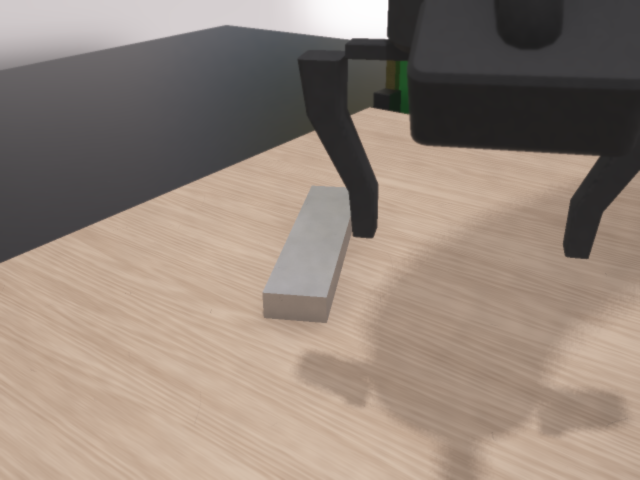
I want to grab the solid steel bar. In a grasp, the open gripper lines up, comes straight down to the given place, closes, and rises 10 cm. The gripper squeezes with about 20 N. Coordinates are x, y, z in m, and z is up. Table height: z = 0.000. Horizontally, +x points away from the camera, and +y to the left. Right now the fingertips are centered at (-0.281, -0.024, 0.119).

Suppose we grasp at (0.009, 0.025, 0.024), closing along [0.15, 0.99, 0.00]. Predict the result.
The fingers miss it, and close on air.
